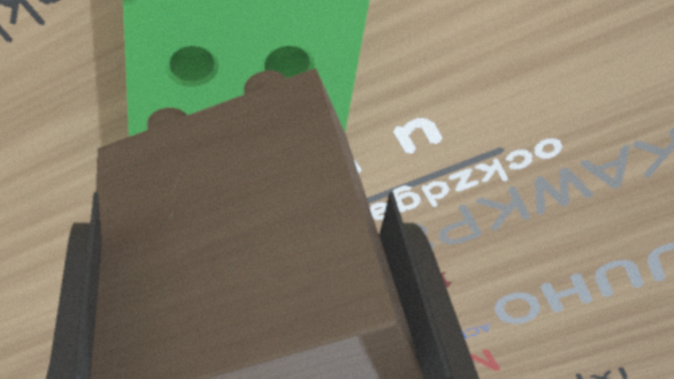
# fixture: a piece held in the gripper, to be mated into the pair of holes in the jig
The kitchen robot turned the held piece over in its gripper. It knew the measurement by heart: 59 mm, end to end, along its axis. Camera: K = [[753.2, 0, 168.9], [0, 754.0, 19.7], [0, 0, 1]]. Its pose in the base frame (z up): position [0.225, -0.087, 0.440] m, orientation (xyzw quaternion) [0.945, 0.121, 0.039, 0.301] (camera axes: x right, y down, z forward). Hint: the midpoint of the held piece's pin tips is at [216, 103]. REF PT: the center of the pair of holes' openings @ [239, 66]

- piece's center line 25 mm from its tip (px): [230, 203]
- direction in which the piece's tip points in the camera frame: [-0.05, -0.59, 0.81]
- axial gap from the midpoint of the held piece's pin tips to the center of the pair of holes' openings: 16.2 mm
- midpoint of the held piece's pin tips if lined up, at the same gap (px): [245, 117]
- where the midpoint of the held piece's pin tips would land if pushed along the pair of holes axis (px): [212, 53]
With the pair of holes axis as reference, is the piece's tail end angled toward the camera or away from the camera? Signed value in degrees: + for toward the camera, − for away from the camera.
-1
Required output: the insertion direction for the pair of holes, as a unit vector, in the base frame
[0.00, 0.00, -1.00]
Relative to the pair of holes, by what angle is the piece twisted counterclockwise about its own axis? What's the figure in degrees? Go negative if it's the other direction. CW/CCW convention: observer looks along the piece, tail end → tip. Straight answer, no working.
25
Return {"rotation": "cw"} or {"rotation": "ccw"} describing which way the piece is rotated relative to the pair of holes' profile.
{"rotation": "ccw"}
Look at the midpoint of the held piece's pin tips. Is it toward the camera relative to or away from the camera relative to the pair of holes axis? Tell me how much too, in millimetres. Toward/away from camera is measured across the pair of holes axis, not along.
4.3 mm toward
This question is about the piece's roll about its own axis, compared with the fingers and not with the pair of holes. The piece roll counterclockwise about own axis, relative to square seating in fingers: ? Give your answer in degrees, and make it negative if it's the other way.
25
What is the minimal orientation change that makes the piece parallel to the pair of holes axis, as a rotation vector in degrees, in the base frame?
[0, -3, 0]
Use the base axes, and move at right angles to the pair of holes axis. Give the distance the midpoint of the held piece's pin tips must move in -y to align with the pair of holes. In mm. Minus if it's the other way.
1.9
